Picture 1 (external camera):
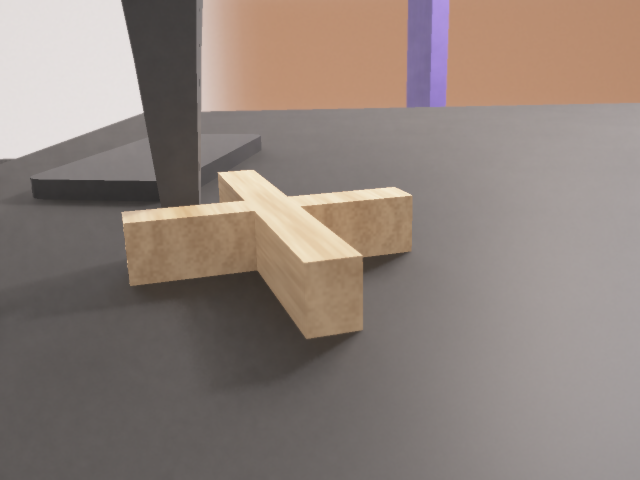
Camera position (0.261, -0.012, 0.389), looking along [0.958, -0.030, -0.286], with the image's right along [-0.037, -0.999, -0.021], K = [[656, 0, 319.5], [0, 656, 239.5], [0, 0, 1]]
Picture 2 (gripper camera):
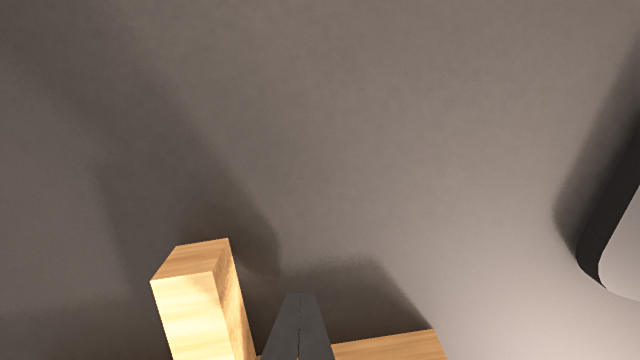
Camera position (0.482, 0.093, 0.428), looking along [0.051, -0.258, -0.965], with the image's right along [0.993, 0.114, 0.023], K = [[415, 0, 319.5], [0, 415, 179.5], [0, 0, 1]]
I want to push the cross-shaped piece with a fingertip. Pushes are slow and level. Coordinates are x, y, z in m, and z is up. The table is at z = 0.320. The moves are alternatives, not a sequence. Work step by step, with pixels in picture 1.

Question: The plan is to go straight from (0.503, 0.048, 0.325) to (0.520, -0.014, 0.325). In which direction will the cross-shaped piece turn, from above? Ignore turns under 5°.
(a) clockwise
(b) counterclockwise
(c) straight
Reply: Center of mass: (273, 232)
Path: (142, 223) to (304, 207)
Looking along the push, its line passes 0.046 m left of the center of mass.
Pushing on the left turns it clockwise.
Answer: a

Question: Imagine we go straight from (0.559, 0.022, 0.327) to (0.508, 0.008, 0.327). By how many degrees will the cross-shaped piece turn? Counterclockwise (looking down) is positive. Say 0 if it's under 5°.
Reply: Center of mass: (273, 232)
Path: (224, 186) to (248, 212)
The line of the push goes through the center of mass.
That leaves almost no lever to turn it.
Answer: 0

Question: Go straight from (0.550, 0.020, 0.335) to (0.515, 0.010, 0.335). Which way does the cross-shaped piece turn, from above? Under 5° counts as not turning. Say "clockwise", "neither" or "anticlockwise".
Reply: Center of mass: (273, 232)
Path: (225, 172) to (243, 189)
Looking along the push, its line passes 0.001 m left of the center of mass.
That leaves almost no lever to turn it.
Answer: neither

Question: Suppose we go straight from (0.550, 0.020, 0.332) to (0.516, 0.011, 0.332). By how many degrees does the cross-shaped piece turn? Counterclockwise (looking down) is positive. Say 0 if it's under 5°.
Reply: Center of mass: (273, 232)
Path: (226, 179) to (241, 195)
Looking along the push, its line passes 0.001 m right of the center of mass.
That leaves almost no lever to turn it.
Answer: 0

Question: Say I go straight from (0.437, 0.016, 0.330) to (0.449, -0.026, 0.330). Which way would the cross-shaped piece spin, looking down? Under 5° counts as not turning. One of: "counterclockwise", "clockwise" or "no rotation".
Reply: Center of mass: (273, 232)
Path: (202, 264) to (347, 247)
Looking along the push, its line passes 0.026 m right of the center of mass.
Pushing on the right turns it counterclockwise.
Answer: counterclockwise
